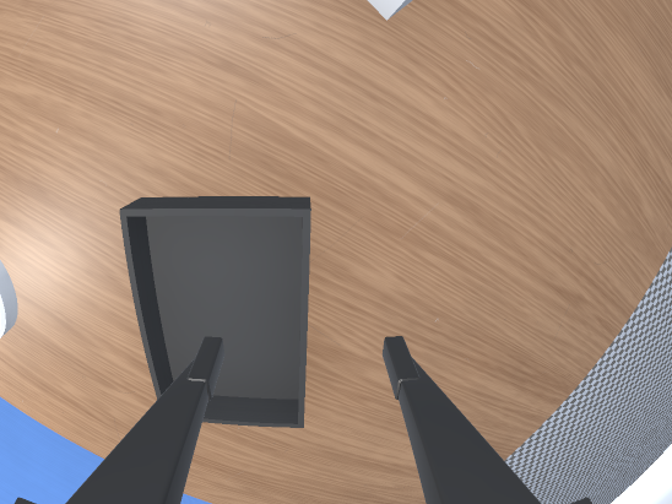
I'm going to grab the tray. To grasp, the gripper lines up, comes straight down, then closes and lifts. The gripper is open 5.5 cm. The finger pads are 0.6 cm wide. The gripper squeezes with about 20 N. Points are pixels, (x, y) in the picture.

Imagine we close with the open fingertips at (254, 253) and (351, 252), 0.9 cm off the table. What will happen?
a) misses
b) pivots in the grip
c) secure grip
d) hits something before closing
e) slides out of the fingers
c
